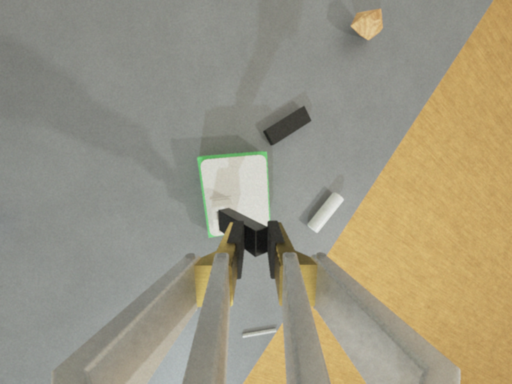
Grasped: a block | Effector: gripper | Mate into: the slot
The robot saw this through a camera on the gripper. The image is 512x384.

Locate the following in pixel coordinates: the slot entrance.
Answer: (224, 220)

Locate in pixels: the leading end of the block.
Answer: (223, 218)

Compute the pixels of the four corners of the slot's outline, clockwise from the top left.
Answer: (216, 211), (229, 209), (231, 229), (219, 231)

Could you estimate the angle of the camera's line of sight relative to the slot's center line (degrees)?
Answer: 23°

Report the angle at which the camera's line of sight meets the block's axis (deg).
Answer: 33°

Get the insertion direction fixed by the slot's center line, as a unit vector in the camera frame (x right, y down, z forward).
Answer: [-0.22, -0.25, 0.94]

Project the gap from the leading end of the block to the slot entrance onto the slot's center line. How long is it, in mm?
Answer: Hard to tell at this size: roughly 1 to 22 mm. A closer look would settle it.

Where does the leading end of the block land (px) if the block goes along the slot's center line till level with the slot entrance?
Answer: (223, 214)

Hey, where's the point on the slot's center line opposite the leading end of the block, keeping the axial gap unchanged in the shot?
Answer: (224, 224)

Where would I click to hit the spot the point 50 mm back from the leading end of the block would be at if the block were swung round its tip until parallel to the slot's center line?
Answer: (228, 245)

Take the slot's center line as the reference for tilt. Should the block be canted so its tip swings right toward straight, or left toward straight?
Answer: Right

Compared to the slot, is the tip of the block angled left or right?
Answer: Left.

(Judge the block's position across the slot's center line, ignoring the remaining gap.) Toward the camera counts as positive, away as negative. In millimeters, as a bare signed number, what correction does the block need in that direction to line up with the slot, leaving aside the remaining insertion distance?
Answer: -6.2

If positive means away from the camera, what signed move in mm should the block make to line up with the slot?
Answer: +6.2 mm
